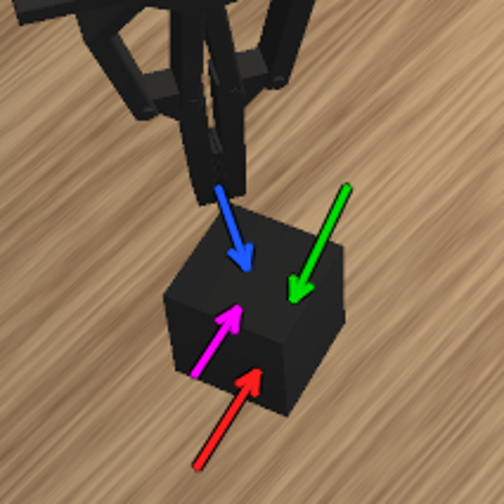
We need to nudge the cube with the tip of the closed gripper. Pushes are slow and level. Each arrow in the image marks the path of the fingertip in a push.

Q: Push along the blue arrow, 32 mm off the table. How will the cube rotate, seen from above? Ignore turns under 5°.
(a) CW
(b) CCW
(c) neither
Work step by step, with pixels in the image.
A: The push goes from (218, 188) to (246, 267).
In the image, it goes mostly down.
The center of mass is at (257, 309). Projected to the push's height, it's at (256, 293).
The push's line passes through the center of mass.
Pushing down, through the center of mass, slides it with almost no turn.
Answer: c
